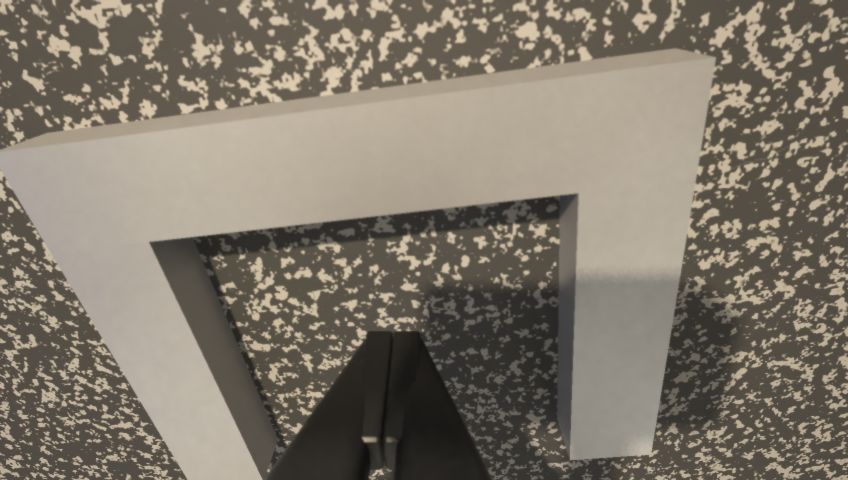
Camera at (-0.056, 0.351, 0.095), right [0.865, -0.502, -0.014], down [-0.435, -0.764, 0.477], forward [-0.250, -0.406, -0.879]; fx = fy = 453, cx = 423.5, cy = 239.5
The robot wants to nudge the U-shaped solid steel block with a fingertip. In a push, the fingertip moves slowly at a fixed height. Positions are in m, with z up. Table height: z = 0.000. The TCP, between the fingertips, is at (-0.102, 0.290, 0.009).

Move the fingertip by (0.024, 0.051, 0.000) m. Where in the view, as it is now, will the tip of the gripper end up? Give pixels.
(358, 115)

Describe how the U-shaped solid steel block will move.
It slides along with almost no turn.

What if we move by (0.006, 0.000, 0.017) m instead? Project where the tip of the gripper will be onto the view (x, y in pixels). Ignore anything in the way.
(412, 386)

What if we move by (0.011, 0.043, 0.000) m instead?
(328, 179)

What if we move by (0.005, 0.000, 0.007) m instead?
(411, 358)
